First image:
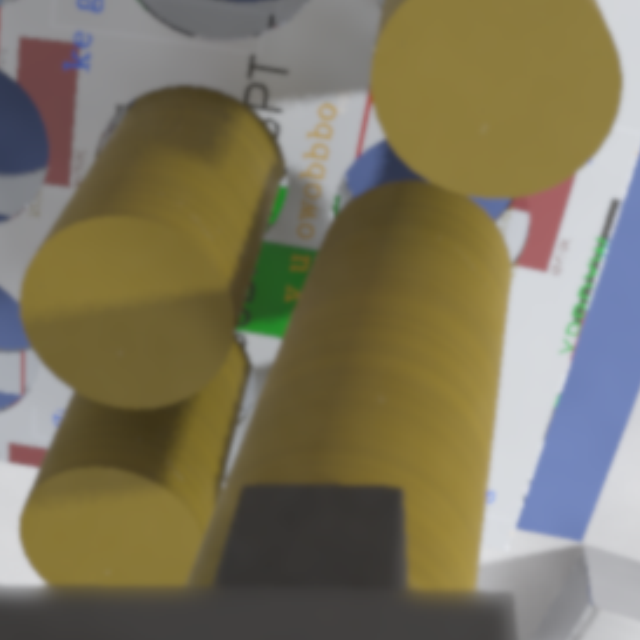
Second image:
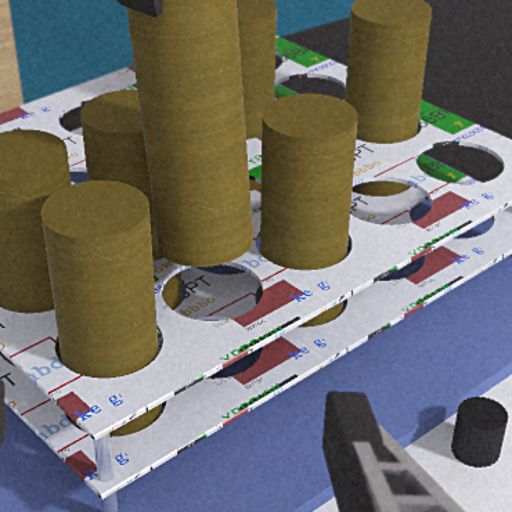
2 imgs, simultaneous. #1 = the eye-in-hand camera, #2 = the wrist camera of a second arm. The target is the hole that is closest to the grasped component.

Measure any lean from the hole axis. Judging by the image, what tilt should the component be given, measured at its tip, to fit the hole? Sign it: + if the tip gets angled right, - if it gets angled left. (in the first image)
-5°
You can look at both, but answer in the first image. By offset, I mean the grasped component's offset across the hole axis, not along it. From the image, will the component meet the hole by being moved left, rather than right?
No
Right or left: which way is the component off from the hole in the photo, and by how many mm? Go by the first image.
Left, 2.1 mm
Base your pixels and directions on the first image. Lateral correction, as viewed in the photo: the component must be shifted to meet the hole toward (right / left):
Right
